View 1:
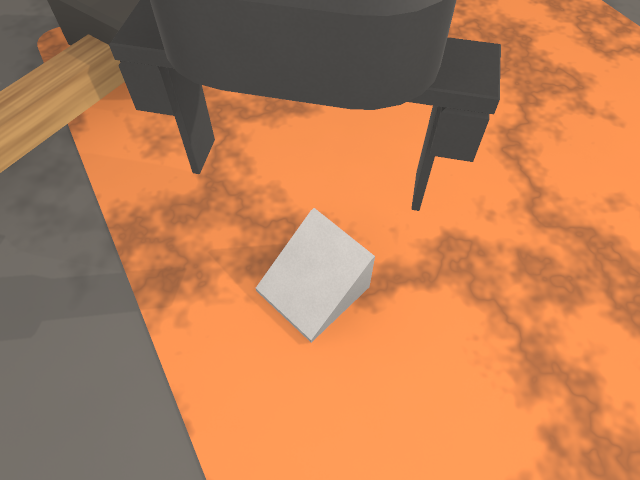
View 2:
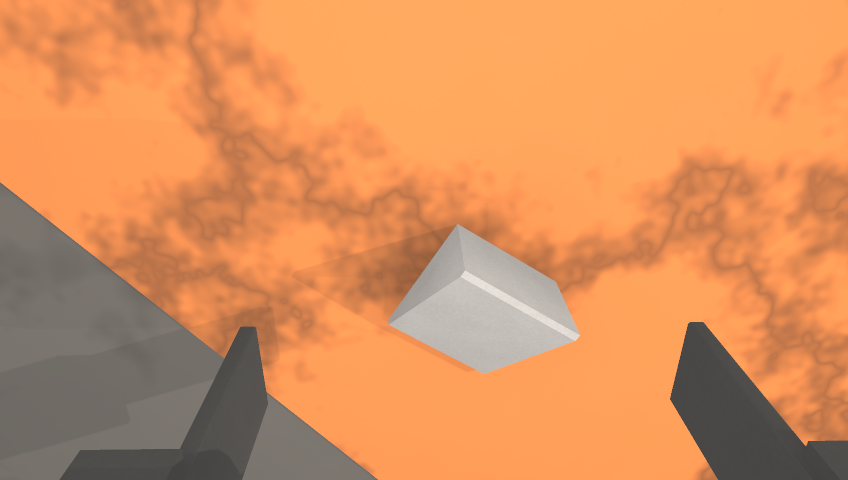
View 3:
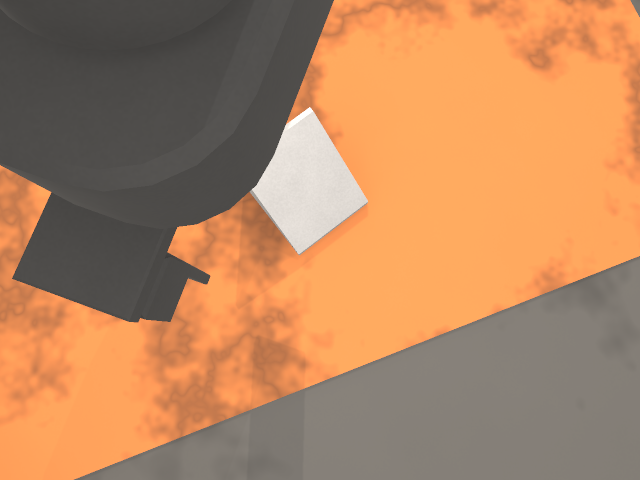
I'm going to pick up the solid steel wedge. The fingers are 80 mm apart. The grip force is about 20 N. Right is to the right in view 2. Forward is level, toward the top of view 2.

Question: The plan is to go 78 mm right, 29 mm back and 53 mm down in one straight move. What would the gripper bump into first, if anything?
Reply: The solid steel wedge
